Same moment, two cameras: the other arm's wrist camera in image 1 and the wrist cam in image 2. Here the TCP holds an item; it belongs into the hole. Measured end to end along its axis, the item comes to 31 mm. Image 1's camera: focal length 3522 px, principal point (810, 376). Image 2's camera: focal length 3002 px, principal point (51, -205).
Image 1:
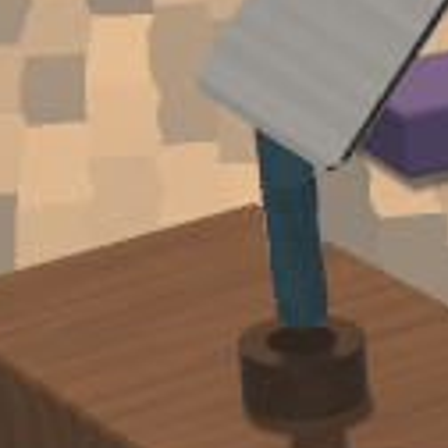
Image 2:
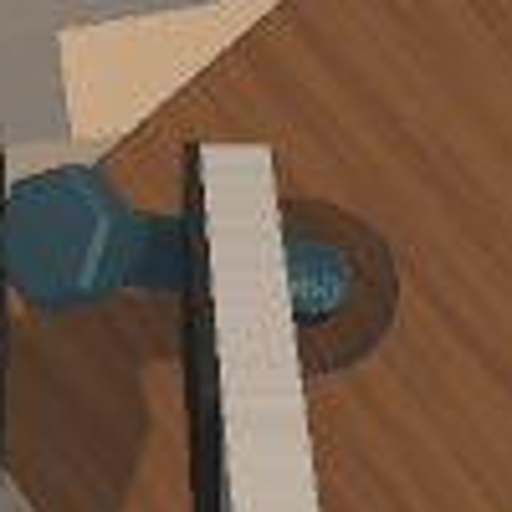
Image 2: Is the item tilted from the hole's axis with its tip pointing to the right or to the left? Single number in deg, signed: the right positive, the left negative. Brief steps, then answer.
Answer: Tip at (319, 278)
30 mm back along its center line: (57, 236)
If it were straight, that would be at (199, 227)
The difference has a component of 148.6 px to the left
At about 16.26 px/mm, that's 148.6 / 16.26 = 9.1 mm
Its rear end leans asin(9.1 / 30) = 18° that way, so its tip points to the right
Final answer: 18
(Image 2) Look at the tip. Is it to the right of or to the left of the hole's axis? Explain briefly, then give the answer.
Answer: Tip at (319, 278), hole at (298, 281)
Gap along the axis ≈ 1.8 mm
Pushed straight in, it lands at (326, 280)
Its miss has a component of 28.0 px to the right
Scale that way ≈ 14.35 px/mm
Offset = 28.0 / 14.35 = 2.0 mm
Final answer: Right
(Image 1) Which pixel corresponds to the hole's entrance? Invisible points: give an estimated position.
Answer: (301, 339)
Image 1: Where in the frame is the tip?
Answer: (302, 312)
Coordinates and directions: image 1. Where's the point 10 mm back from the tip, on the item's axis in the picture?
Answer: (293, 228)
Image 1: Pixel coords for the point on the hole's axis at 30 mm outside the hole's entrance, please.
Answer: (280, 26)
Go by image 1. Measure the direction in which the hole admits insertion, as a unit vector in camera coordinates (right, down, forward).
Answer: [0.00, 0.91, 0.42]
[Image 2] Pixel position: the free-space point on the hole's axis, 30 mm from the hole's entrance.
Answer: (175, 231)
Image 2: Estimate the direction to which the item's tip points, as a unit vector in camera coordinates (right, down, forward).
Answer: [0.59, 0.21, 0.78]
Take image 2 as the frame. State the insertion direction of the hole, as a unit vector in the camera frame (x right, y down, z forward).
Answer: [0.32, 0.25, 0.92]
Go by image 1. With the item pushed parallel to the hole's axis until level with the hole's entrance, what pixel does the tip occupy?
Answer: (304, 331)
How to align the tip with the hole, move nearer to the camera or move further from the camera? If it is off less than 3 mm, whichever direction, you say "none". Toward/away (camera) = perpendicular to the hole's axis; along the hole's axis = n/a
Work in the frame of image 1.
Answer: none
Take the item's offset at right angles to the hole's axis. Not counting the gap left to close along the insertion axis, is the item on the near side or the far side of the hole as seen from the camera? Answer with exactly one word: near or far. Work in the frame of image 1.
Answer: far
